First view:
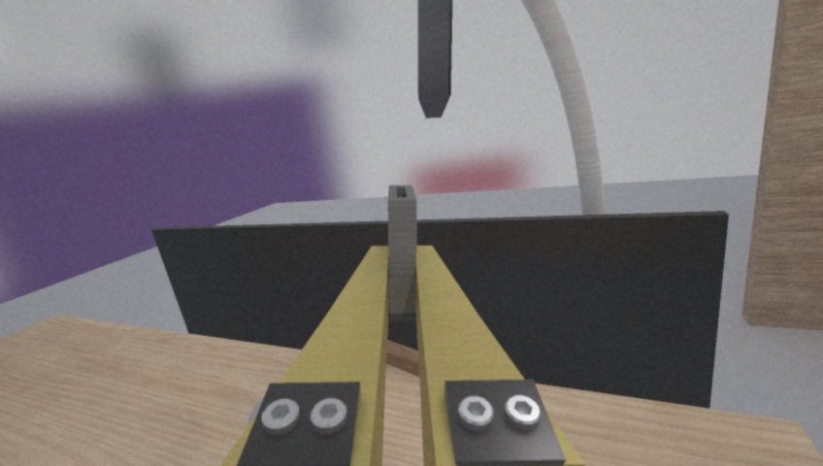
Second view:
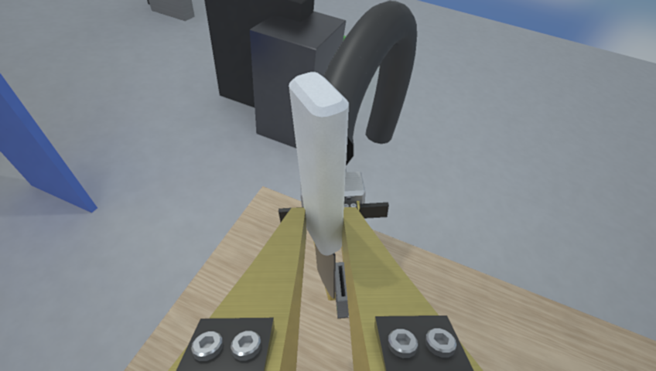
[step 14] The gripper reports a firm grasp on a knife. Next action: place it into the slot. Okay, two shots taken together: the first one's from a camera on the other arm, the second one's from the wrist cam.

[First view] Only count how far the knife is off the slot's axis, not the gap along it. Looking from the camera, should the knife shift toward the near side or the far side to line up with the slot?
Near side

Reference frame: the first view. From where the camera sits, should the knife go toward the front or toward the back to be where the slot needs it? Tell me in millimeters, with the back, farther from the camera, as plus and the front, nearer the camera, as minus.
-16.2 mm

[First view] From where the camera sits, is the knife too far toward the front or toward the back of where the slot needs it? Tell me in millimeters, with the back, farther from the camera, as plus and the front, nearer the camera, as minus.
+16.2 mm

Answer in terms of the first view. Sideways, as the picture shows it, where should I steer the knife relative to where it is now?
Further left
